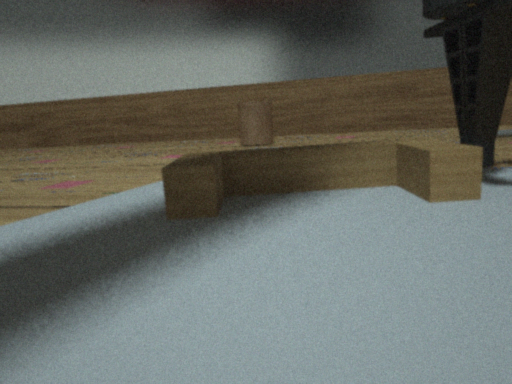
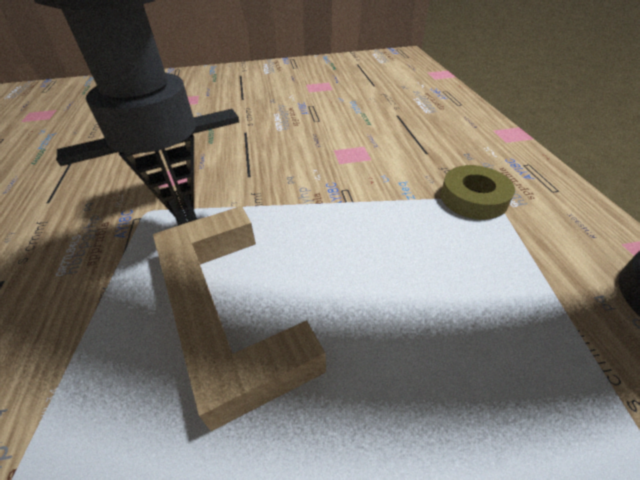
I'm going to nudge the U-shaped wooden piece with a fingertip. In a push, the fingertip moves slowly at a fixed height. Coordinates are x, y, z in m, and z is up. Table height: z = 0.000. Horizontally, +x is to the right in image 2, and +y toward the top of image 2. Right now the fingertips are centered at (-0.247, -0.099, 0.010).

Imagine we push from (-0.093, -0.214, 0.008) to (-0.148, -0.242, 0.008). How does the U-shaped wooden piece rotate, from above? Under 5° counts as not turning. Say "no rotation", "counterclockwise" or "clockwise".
clockwise
